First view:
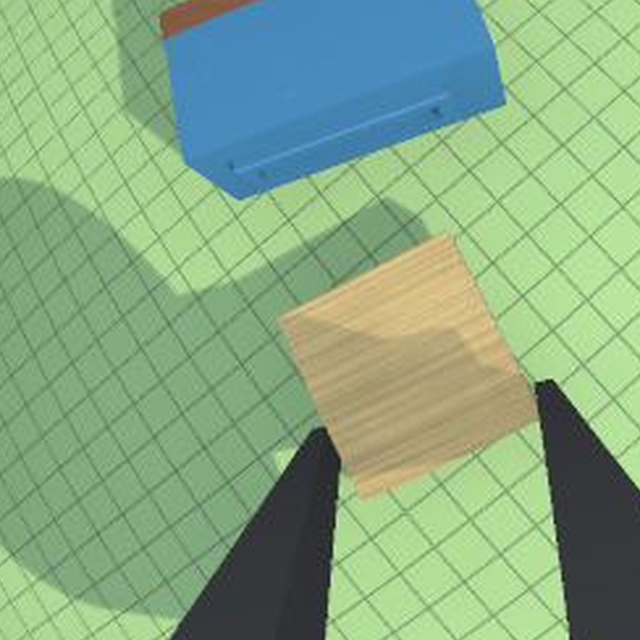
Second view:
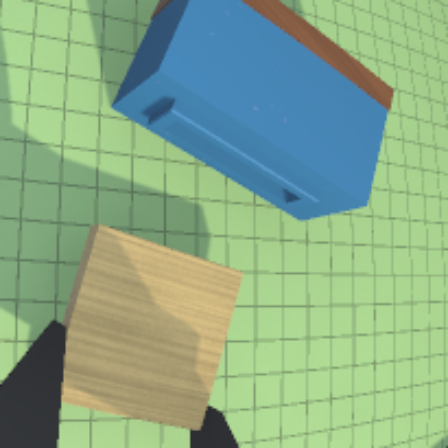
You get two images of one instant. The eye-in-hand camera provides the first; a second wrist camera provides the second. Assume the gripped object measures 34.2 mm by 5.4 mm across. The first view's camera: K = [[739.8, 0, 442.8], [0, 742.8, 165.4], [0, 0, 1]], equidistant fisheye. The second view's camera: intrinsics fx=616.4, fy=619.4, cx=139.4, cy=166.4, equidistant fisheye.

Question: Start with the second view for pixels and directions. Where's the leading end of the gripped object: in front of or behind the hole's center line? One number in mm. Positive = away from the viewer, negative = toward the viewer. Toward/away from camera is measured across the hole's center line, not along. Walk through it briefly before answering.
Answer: The second view: leading end at (169, 249), hole at (234, 164)
The first view: leading end at (363, 276), hole at (348, 146)
Let g be the gap along the axis, d the offset away from the second view's camera, and s the offset to the right in the second view
s ≈ -6.8 mm
In the second view it looks 21.1 mm out along the axis: 0.91 g + 0.42 d + 0.01 s = 21.1
In the first view it looks -3.8 mm across the axis (right is positive): 0.57 d + 0.82 s = -3.8
Solving: g = 21.8 mm, d = 3.1 mm
Answer: +3.1
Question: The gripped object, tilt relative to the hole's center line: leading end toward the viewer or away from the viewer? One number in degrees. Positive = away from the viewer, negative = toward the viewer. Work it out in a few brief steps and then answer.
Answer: If it were straight, the gripped object would be seen about 74° from end-on
It's seen about 83° from end-on
Its tail end leans 83 - 74 = 9° away from the viewer, so its leading end points toward the viewer
Answer: -9
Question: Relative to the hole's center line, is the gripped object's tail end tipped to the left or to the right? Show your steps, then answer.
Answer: Leading end at (169, 249)
30 mm back along its center line: (130, 388)
If it were straight, that would be at (116, 384)
The difference has a component of 14.1 px to the right
At about 4.96 px/mm, that's 14.1 / 4.96 = 2.8 mm
Its tail end leans asin(2.8 / 30) = 5° that way, so its leading end points to the left
Answer: right
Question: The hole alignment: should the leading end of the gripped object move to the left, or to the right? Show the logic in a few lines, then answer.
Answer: Leading end at (169, 249), hole at (234, 164)
Gap along the axis ≈ 21.9 mm
Pushed straight in, it lands at (203, 159)
Its miss has a component of 31.0 px to the left
Scale that way ≈ 4.56 px/mm
Offset = 31.0 / 4.56 = 6.8 mm
Answer: right
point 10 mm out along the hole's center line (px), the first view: (362, 197)
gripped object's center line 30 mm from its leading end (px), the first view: (438, 430)
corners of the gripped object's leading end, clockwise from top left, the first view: (275, 317), (447, 229), (451, 233), (286, 318)
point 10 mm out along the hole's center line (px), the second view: (220, 205)
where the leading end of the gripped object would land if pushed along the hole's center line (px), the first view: (333, 165)
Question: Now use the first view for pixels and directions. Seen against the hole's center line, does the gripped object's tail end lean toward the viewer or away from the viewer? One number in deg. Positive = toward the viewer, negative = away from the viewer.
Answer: -4
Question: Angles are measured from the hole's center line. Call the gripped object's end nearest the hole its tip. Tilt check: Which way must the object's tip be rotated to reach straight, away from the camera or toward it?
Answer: The tip must be rotated 4° away from the camera.
